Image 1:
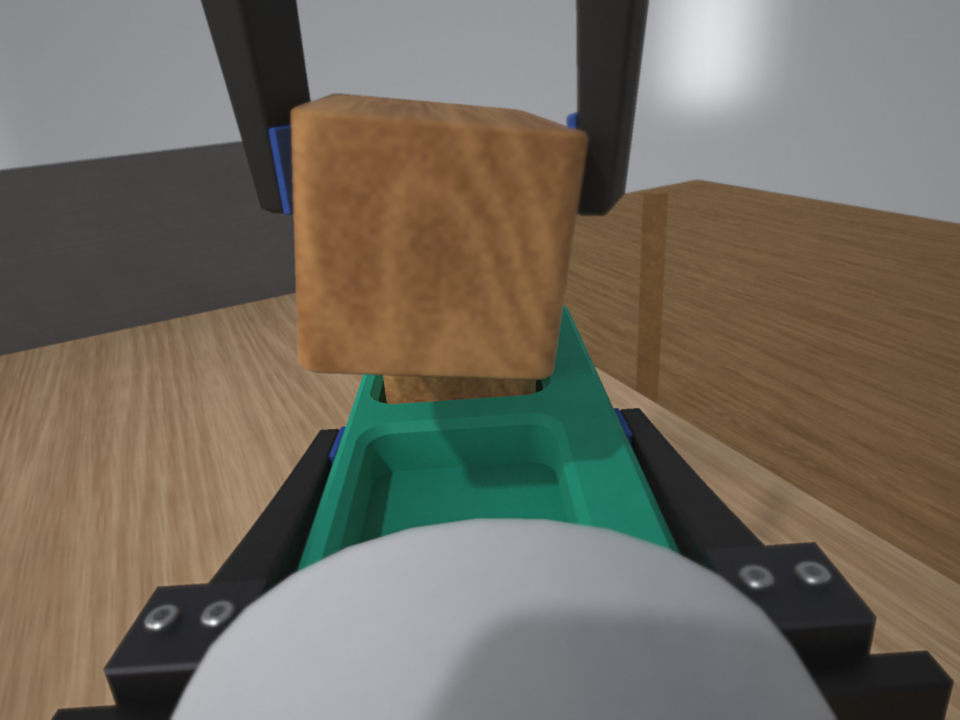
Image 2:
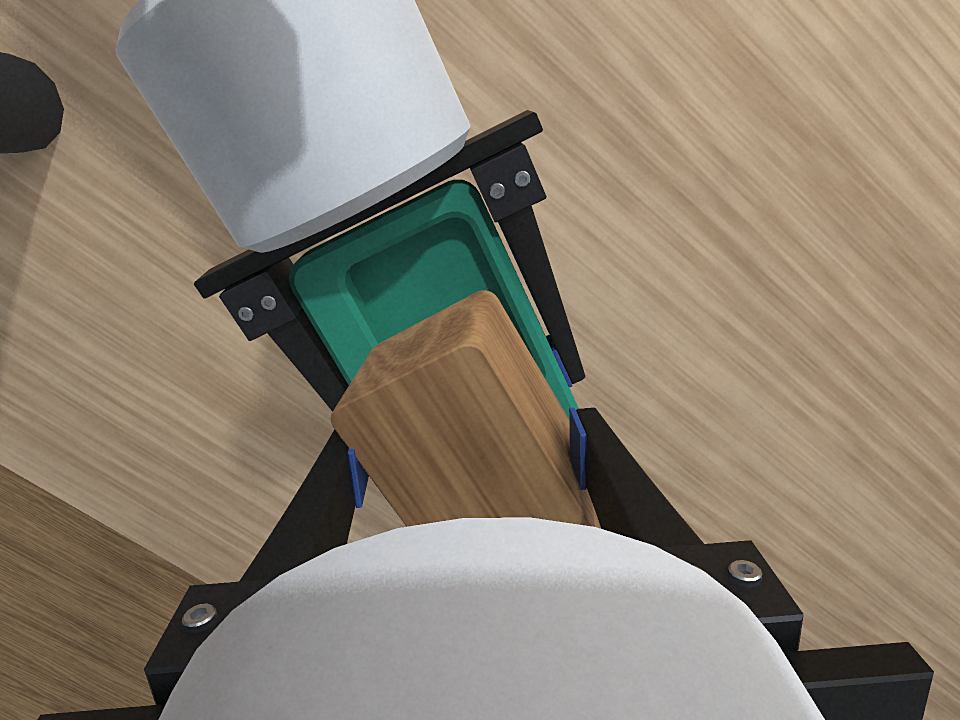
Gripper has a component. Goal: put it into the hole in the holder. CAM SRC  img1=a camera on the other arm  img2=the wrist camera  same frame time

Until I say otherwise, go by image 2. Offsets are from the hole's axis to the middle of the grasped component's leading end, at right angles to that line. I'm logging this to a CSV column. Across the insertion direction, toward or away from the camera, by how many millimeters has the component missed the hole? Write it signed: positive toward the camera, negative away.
-11.6
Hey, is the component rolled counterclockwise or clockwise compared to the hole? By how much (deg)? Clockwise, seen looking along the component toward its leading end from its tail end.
5° counterclockwise
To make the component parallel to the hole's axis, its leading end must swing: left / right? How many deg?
8° left
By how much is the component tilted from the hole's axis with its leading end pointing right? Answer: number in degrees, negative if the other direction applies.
8
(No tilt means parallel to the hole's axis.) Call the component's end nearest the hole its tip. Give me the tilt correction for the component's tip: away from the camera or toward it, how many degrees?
Away from the camera, 3°
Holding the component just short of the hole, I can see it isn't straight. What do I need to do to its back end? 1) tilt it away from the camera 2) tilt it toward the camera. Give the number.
2
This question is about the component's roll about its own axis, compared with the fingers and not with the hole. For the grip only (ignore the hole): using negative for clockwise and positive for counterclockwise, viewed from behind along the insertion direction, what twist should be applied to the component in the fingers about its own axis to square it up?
-27°
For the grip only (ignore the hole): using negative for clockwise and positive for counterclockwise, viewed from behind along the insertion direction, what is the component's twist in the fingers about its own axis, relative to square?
27°
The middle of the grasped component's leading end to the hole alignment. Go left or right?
left
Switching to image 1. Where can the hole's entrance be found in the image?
(459, 501)
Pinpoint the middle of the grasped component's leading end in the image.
(423, 311)
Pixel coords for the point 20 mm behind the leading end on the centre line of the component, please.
(429, 207)
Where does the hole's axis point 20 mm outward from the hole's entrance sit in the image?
(450, 410)
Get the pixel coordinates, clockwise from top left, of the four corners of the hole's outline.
(367, 428), (552, 415), (605, 617), (311, 637)
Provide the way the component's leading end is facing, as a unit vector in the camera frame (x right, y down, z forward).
[-0.09, 0.91, 0.40]
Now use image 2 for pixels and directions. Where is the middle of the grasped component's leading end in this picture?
(480, 405)
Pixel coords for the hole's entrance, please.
(445, 330)
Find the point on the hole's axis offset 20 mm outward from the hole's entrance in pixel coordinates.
(444, 351)
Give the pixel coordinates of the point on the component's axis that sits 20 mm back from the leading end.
(473, 442)
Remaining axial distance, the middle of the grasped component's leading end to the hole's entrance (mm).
34.3 mm
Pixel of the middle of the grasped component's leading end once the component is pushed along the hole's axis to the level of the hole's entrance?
(476, 362)
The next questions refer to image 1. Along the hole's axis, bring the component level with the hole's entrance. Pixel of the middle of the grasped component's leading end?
(439, 462)
